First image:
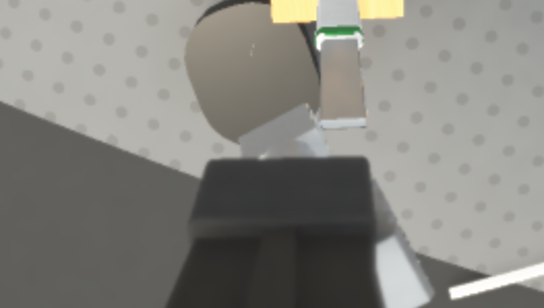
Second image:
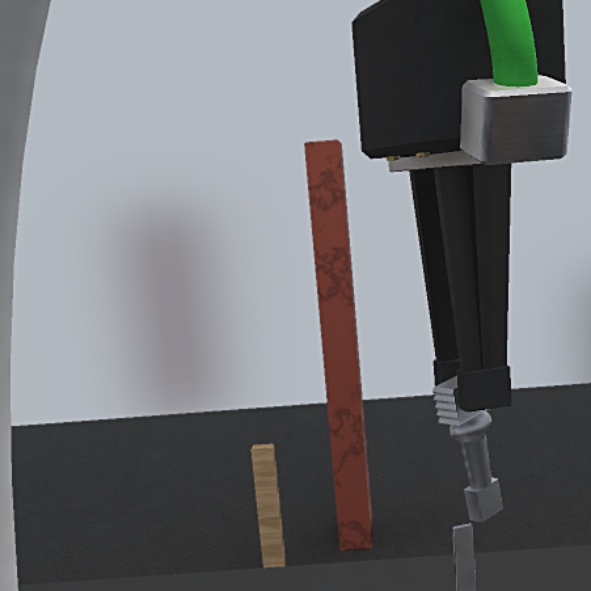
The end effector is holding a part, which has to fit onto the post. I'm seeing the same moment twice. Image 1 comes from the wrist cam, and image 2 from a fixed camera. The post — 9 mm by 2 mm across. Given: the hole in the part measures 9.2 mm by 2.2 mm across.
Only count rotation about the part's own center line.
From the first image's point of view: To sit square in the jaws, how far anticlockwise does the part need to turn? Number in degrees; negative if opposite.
-24.7
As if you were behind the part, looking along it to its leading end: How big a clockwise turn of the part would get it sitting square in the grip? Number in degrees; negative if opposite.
24.7
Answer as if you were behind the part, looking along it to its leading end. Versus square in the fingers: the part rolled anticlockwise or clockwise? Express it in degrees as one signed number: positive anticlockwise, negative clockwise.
24.7
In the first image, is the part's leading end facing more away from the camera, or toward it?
Away
